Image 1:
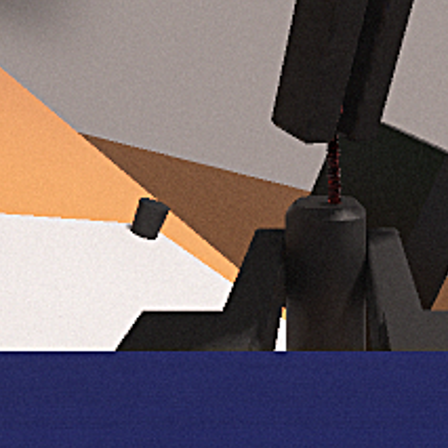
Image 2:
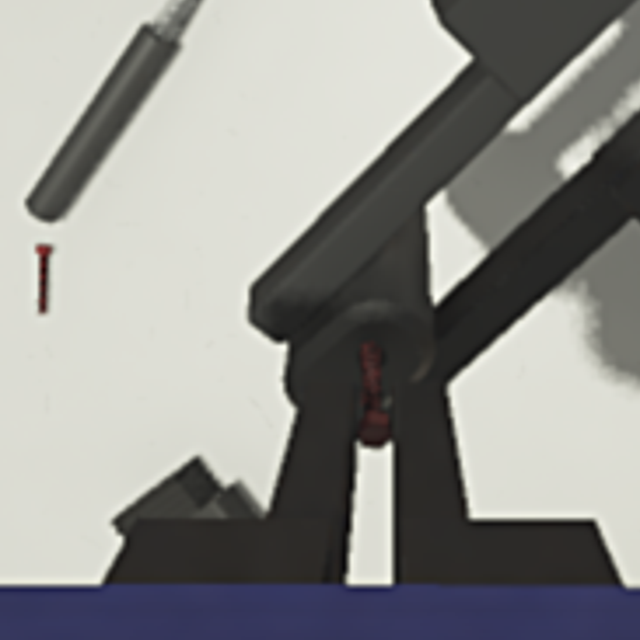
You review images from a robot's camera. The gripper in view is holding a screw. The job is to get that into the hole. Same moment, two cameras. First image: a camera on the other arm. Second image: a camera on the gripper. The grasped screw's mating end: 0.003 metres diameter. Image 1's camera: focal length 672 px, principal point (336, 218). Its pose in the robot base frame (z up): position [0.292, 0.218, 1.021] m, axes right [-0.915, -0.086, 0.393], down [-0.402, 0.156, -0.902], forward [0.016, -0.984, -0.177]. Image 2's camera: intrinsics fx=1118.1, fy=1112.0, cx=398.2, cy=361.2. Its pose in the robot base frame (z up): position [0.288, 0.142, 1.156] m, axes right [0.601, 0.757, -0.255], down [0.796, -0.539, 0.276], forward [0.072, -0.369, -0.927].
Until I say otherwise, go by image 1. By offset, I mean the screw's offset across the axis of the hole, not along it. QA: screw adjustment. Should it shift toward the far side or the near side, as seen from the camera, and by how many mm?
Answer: Far side, 1 mm
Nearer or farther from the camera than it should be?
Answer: nearer
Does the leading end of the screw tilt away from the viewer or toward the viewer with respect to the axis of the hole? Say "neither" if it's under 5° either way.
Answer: neither
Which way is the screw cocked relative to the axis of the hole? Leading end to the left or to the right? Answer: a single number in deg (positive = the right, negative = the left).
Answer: 2
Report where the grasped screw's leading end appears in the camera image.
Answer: (335, 203)
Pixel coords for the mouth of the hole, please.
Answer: (328, 203)
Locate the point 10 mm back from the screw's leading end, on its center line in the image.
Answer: (333, 156)
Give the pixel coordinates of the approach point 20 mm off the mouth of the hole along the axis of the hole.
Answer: (328, 109)
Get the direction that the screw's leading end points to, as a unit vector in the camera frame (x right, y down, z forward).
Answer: [0.04, 0.98, 0.19]
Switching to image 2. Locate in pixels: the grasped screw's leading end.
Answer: (369, 349)
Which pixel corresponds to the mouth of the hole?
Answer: (372, 357)
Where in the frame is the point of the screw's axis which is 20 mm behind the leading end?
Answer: (374, 430)
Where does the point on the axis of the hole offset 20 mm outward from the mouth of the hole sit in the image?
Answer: (370, 439)
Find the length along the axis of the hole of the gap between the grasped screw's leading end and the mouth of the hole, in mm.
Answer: 0 mm
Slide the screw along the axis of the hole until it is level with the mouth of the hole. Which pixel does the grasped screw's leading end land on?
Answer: (369, 348)
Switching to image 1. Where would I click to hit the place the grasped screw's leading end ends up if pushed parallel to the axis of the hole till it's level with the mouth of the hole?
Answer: (335, 204)
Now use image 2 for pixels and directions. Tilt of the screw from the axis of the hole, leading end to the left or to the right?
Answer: left
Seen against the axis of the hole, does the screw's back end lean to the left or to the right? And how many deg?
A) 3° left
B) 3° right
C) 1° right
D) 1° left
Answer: B
